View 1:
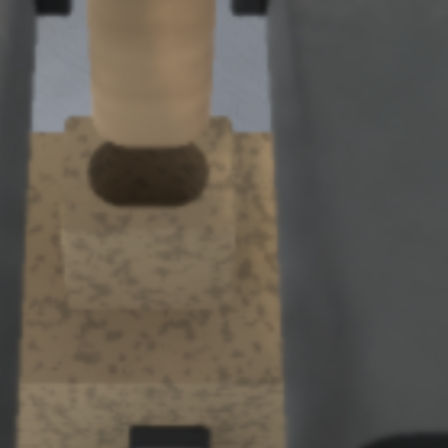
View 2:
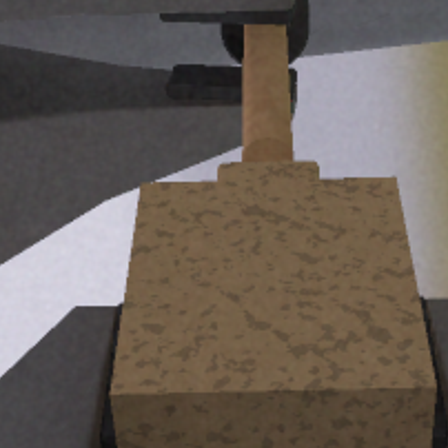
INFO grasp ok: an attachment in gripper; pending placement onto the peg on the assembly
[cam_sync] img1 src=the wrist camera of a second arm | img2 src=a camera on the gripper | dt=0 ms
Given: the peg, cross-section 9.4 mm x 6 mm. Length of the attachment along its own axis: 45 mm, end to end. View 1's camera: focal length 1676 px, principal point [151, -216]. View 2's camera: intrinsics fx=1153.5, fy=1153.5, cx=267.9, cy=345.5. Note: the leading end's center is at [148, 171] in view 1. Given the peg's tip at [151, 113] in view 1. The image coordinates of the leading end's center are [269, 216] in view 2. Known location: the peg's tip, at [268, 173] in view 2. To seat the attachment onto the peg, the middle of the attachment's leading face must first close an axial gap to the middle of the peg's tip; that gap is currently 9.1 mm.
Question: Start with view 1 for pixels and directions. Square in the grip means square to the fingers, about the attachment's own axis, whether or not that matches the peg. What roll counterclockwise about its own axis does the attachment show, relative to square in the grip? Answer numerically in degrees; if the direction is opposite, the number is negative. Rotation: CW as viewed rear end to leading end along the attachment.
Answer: 0
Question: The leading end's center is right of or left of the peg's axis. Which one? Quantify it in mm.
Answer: 0.2 mm left
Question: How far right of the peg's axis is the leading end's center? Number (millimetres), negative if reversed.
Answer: -0.2
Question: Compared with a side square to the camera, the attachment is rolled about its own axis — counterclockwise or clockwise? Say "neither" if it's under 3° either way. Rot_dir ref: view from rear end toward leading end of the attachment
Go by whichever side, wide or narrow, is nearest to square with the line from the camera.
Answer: neither
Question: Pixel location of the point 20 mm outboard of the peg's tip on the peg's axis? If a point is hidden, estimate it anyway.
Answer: [151, 234]
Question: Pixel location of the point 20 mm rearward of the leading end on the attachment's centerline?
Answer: [148, 281]
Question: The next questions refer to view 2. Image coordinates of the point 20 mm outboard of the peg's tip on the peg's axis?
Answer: [270, 270]
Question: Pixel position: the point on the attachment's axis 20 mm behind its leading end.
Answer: [271, 326]
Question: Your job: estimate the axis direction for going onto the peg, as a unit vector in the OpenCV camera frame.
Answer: [-0.01, -0.62, 0.78]
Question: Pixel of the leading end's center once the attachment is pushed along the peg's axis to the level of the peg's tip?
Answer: [268, 175]
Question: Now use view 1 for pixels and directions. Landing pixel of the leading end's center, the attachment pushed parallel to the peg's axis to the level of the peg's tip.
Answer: [148, 113]
